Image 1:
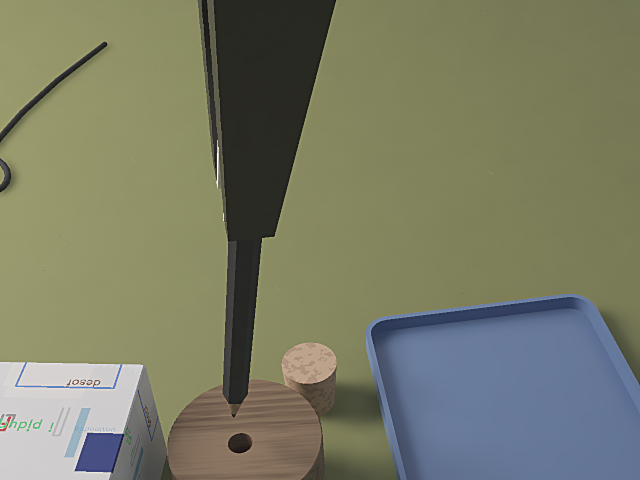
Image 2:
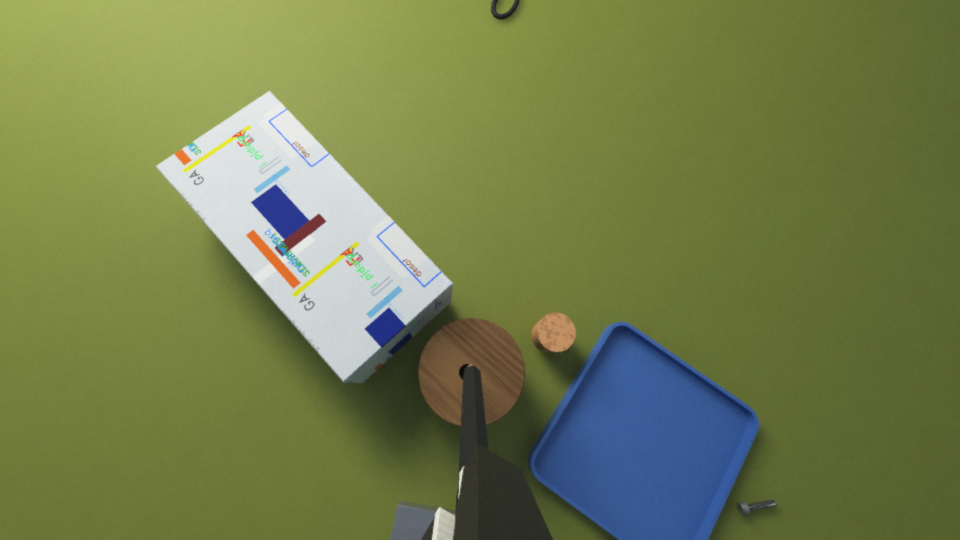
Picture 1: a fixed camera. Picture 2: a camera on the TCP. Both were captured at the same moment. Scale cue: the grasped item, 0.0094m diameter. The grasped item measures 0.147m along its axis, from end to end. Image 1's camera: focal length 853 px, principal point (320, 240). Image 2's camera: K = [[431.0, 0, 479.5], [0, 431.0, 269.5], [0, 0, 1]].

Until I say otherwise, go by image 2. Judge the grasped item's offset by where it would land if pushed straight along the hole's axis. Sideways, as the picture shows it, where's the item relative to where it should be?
Too far right
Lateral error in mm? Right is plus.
1.6 mm
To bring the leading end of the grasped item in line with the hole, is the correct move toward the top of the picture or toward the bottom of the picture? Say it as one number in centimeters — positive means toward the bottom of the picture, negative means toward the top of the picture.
0.43
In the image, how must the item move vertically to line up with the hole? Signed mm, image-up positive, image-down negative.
-4.3 mm
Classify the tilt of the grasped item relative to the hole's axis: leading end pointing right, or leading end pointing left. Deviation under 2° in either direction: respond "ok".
right
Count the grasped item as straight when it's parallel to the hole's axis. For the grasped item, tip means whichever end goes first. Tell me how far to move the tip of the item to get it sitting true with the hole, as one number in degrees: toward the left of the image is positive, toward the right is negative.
3°
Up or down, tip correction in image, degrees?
Down 17°
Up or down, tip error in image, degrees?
Up 17°
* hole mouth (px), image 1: (240, 443)
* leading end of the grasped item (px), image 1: (233, 416)
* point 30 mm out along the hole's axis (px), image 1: (231, 393)
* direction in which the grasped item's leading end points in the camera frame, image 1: [-0.11, 0.58, 0.80]
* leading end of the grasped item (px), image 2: (471, 363)
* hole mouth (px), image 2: (467, 372)
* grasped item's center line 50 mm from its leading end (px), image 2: (472, 392)
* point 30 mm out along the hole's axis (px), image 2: (470, 370)
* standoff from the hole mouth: 1.14 cm
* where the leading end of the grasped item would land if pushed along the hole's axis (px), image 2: (470, 364)
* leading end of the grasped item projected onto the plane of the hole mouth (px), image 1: (236, 434)
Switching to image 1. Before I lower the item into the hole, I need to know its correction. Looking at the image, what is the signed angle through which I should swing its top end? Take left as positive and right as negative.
6°
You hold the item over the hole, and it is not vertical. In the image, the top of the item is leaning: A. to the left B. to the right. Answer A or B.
B
